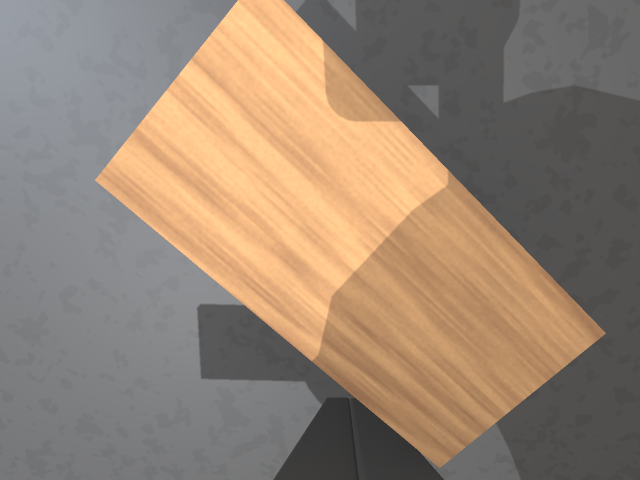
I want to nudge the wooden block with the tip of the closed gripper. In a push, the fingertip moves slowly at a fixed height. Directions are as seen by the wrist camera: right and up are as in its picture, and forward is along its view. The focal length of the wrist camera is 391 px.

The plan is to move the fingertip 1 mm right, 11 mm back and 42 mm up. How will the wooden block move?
It slides, and turns counterclockwise by about 20° (seen from above).
